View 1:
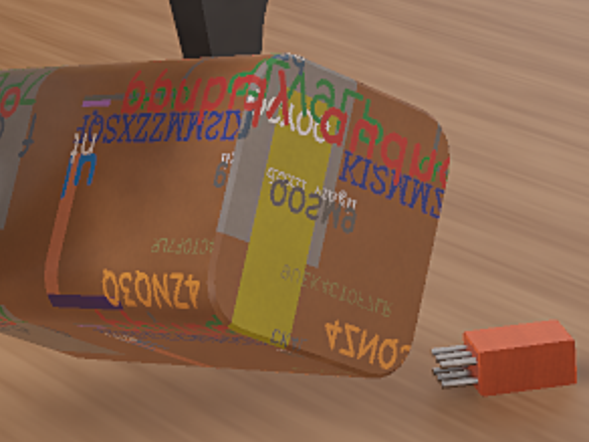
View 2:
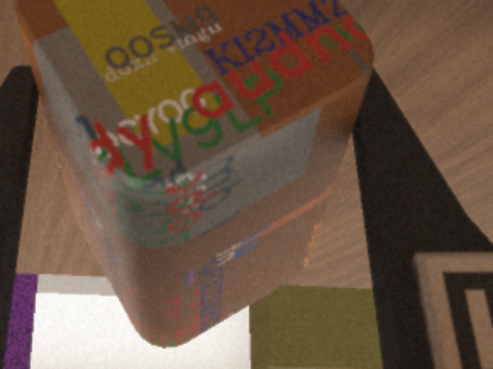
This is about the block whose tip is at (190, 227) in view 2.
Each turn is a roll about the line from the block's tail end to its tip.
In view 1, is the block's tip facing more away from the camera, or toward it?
Toward
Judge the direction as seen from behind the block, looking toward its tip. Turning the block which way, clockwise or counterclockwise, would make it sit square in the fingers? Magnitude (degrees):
Clockwise, 31°
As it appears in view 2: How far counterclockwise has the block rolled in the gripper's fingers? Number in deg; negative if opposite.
+31
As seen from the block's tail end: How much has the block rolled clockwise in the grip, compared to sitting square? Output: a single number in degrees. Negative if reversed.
-31
